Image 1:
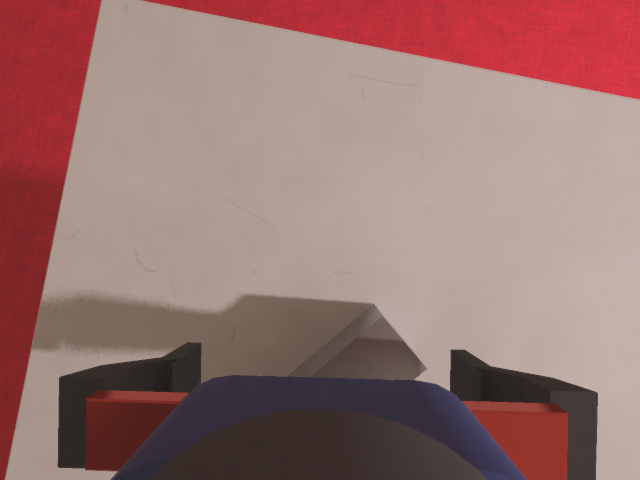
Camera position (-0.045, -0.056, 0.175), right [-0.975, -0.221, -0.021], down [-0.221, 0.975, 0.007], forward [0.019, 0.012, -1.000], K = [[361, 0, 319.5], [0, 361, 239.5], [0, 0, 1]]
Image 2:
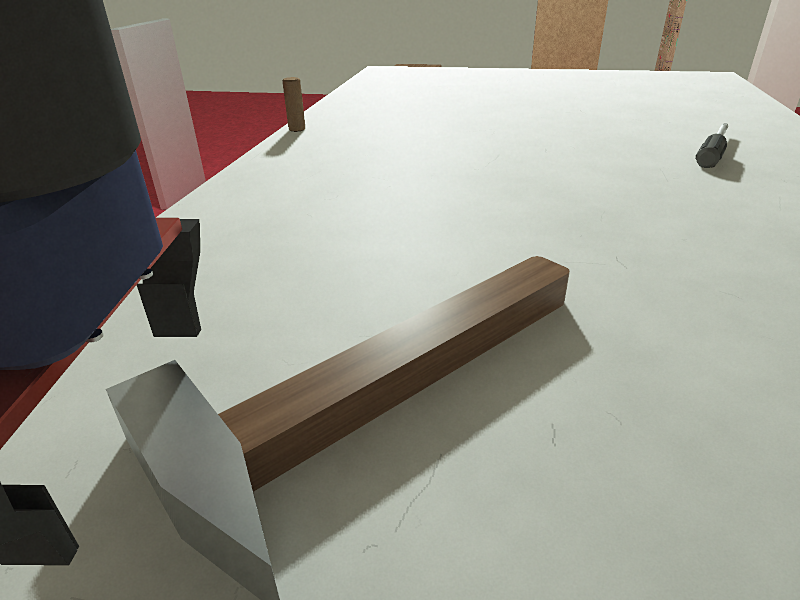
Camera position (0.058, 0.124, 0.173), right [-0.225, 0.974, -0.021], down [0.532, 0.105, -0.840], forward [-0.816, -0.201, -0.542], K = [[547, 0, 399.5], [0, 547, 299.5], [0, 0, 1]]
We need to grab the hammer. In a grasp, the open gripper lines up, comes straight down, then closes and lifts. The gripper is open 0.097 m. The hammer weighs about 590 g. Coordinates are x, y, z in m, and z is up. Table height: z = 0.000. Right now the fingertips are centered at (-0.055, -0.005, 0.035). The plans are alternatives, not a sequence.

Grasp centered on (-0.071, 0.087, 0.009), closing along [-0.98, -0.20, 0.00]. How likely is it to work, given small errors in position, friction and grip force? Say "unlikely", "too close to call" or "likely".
unlikely

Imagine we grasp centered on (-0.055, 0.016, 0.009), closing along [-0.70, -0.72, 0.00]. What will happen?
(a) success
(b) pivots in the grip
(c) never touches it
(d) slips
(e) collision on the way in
e

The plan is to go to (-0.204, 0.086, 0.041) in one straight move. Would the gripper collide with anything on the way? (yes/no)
no

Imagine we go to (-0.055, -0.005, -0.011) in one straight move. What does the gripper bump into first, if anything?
The table

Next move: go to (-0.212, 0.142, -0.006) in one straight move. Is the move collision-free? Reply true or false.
false
